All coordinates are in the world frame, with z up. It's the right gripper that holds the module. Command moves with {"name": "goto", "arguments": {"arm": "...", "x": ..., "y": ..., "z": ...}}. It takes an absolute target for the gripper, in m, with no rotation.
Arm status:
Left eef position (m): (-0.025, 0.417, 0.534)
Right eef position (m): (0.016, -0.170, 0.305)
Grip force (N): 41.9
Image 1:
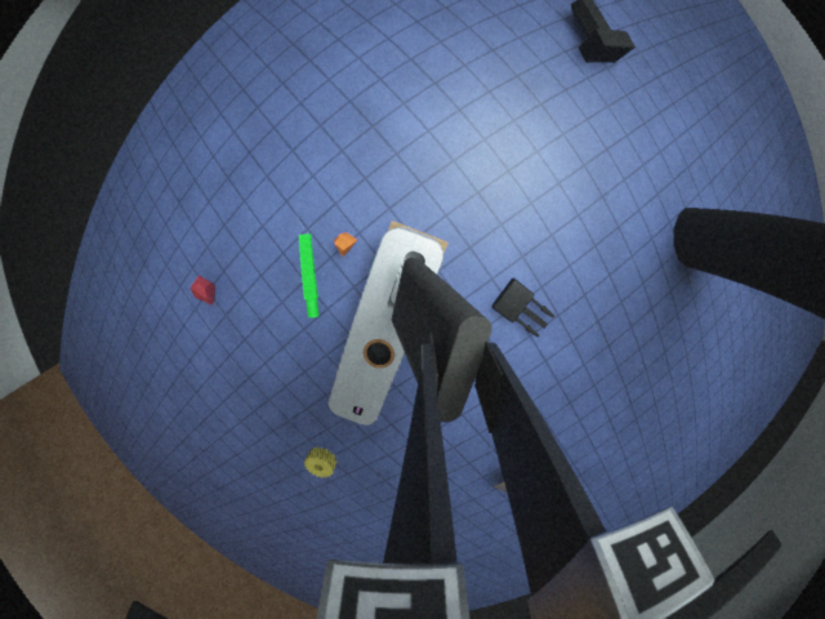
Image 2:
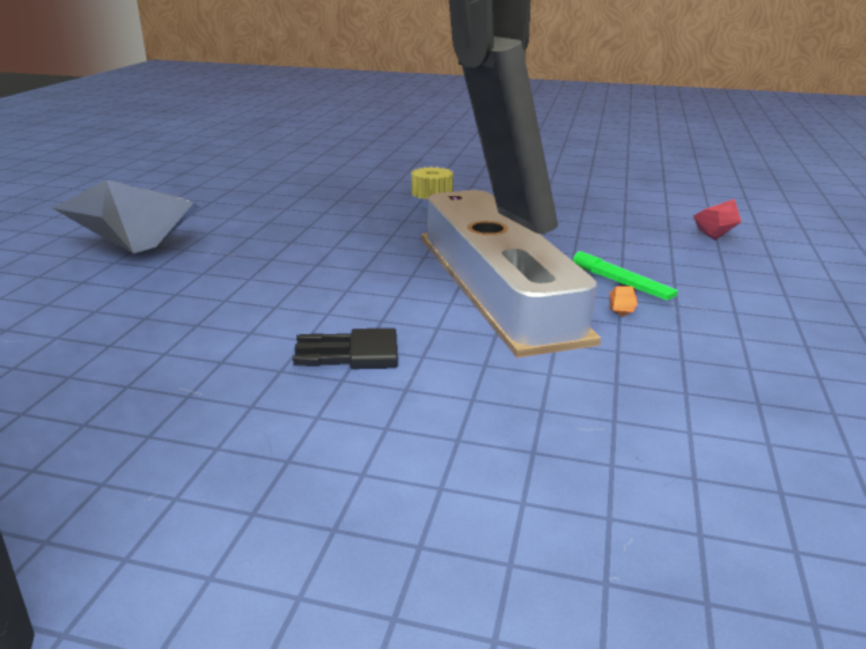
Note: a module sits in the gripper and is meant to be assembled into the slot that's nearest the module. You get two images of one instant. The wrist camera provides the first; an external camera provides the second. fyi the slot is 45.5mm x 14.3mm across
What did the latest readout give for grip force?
41.9 N
